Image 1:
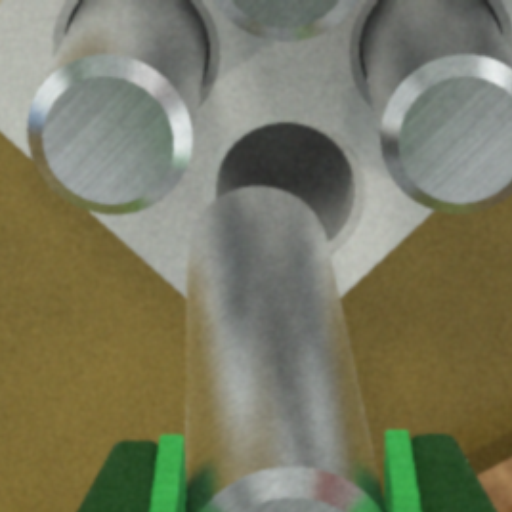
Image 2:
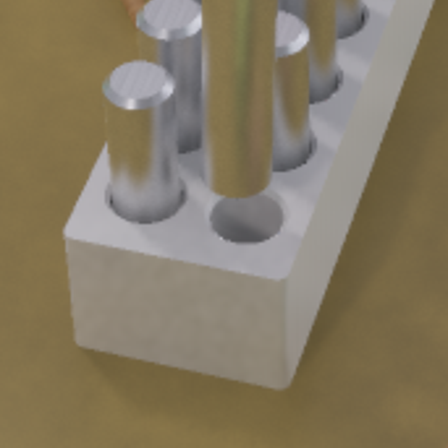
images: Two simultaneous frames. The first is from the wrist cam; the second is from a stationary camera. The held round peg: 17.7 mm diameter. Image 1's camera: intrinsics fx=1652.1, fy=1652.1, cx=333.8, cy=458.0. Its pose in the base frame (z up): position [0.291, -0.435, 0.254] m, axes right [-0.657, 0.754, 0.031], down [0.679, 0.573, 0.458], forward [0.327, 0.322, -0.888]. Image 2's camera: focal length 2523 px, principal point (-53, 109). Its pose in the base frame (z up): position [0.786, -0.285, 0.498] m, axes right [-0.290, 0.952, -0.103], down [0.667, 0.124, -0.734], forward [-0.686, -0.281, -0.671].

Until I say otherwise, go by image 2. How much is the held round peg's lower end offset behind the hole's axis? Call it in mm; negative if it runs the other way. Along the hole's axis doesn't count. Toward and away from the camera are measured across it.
-3
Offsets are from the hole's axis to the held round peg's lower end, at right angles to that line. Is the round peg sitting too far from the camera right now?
No
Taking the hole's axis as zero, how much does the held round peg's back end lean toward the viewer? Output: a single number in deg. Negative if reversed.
-1.4
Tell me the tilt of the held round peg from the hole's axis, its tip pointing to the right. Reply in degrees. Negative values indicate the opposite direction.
-2.2
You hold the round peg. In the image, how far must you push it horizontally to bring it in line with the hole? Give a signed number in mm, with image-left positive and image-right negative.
-2 mm
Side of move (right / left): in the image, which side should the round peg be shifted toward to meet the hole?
Right
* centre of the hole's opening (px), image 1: (285, 193)
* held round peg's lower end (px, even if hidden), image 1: (257, 249)
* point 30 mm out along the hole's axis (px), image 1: (286, 274)
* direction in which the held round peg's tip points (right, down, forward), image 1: [-0.08, -0.45, 0.89]
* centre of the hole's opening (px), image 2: (246, 213)
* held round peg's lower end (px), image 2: (236, 179)
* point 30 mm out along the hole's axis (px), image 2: (243, 128)
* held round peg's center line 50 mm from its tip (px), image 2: (239, 24)
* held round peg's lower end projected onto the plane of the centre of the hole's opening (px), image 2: (237, 223)
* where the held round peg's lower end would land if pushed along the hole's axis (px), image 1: (258, 208)
